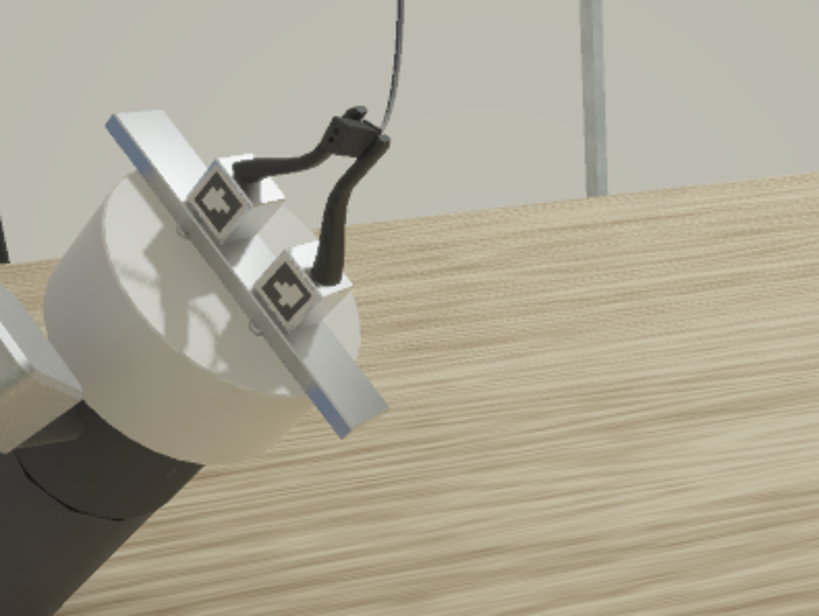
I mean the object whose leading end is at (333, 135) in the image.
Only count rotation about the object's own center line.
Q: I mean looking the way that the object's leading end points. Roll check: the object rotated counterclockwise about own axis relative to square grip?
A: No
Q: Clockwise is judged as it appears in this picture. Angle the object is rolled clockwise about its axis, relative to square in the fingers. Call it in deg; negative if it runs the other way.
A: -19
